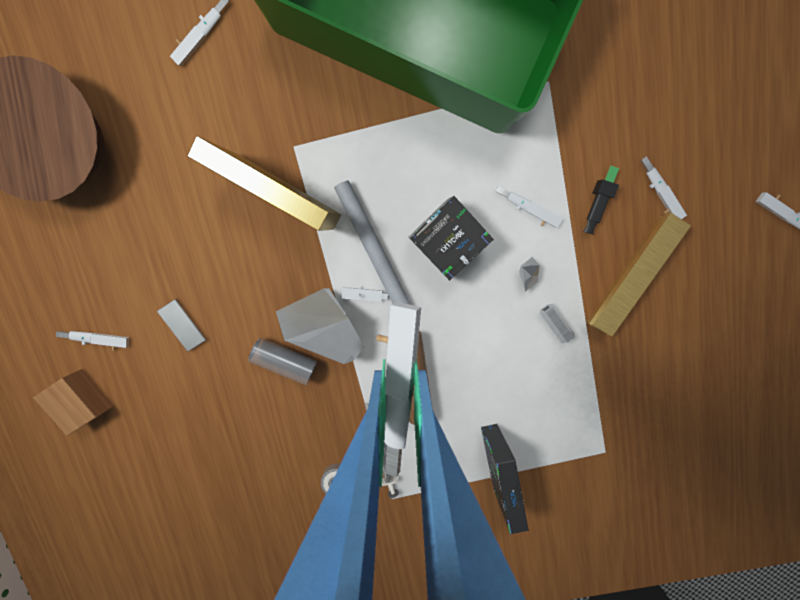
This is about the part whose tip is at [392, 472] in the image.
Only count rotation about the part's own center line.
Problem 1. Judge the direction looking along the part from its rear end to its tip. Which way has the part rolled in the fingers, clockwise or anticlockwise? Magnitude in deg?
25° clockwise
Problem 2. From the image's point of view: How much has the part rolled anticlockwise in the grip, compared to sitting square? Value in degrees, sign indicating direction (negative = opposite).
-25
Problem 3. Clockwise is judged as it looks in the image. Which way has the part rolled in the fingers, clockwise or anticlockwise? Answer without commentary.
clockwise
